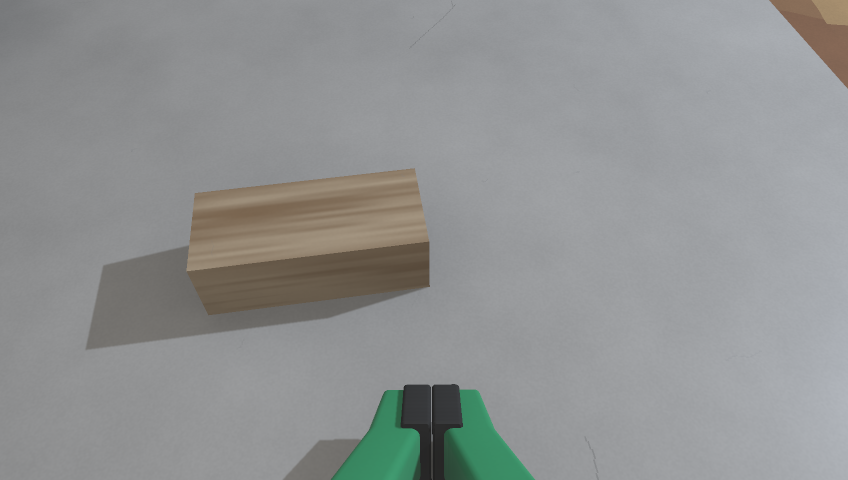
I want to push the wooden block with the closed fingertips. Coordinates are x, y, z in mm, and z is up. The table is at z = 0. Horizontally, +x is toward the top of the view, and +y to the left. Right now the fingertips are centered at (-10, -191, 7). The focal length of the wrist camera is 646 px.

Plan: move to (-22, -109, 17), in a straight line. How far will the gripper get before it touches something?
All the way

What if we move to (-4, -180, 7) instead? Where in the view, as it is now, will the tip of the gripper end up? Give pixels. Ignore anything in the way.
(386, 388)
